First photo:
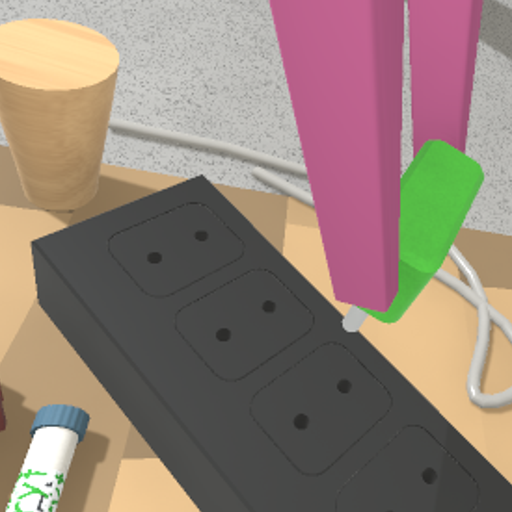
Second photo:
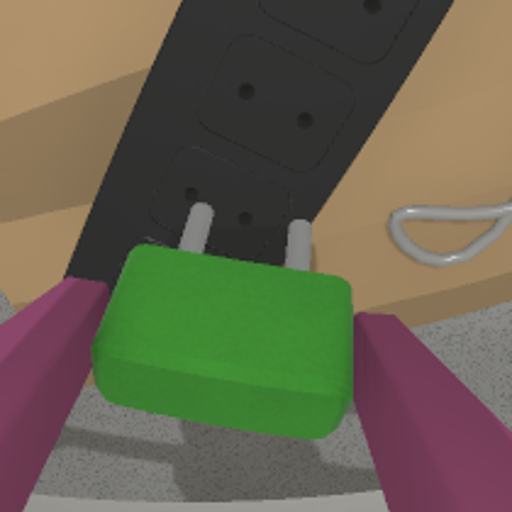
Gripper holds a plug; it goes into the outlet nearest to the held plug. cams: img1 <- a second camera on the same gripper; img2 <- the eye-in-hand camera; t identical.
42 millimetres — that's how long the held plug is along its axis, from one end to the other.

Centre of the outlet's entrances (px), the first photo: (323, 403)
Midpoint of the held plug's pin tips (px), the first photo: (366, 297)
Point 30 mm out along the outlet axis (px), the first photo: (347, 353)
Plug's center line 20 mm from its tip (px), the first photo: (396, 253)
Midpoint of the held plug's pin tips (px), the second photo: (251, 218)
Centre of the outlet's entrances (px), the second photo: (275, 106)
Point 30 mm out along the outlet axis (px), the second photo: (273, 153)
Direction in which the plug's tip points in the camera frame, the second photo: [0.14, -0.52, 0.84]
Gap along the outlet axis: 61.1 mm
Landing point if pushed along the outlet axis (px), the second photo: (263, 100)
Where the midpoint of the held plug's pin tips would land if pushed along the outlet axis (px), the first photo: (314, 411)

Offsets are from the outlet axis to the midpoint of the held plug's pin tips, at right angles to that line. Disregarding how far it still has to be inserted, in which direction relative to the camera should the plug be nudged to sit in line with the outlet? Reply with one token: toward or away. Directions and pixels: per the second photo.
away

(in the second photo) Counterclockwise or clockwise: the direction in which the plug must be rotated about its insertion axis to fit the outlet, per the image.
clockwise

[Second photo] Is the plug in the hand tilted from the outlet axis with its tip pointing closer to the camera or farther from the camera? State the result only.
Closer

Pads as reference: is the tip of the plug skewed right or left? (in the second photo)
Right

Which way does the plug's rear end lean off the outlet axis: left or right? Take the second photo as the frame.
Left

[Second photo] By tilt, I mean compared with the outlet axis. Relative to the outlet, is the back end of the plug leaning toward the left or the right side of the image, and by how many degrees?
Toward the left side, 3 degrees
